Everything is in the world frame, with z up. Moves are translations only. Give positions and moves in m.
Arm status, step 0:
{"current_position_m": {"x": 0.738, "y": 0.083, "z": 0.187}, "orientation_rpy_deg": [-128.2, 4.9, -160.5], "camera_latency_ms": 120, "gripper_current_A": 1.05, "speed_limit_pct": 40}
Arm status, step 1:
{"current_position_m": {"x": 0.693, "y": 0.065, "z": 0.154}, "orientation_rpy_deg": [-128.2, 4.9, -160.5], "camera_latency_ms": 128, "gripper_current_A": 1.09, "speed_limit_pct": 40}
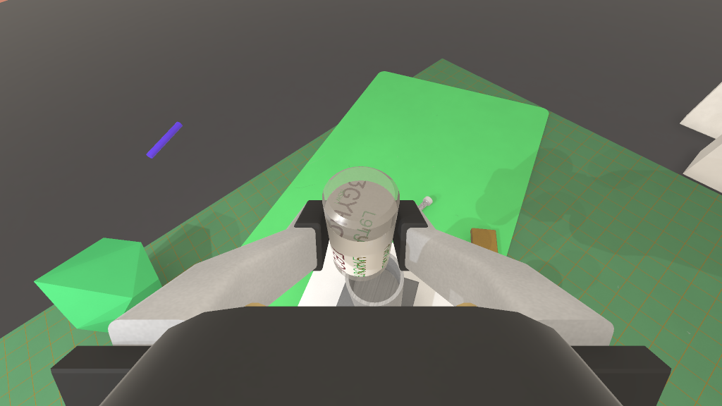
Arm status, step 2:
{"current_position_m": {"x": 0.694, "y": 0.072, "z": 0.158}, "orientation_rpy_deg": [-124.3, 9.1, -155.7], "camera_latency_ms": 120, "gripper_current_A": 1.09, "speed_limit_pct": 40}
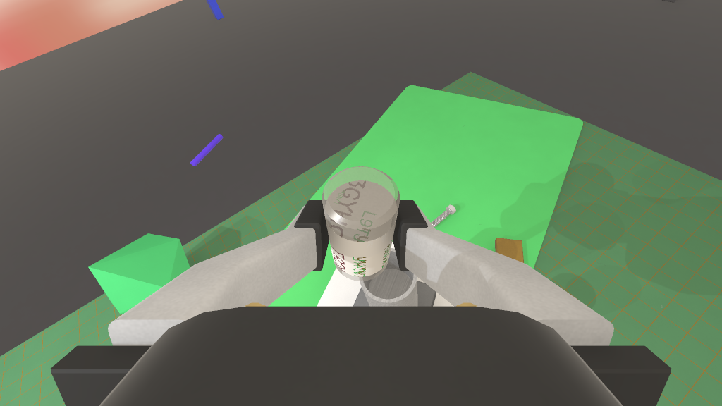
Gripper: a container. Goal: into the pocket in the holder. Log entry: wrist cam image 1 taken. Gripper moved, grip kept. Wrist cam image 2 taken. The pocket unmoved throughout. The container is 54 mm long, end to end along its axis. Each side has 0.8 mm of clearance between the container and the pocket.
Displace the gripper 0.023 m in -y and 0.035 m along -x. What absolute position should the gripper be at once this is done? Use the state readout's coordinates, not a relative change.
{"x": 0.659, "y": 0.049, "z": 0.158}
